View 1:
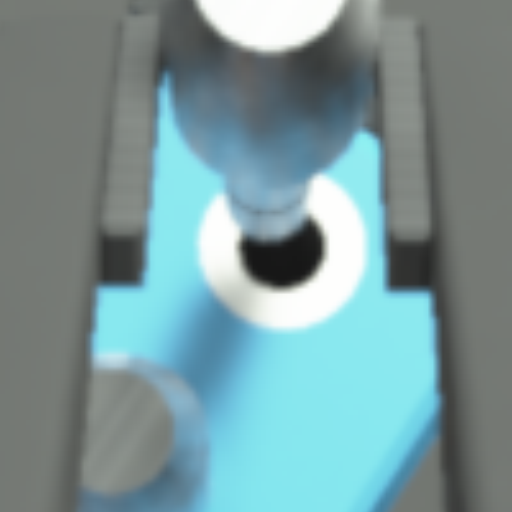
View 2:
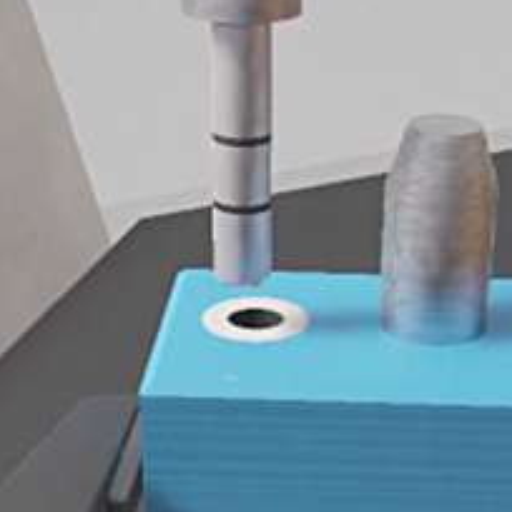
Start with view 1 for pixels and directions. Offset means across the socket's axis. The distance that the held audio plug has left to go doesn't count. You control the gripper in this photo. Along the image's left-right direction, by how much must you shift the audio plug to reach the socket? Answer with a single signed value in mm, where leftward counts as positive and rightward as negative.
-1 mm

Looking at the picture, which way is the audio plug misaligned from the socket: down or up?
Up

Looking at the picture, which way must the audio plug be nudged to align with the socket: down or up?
Down
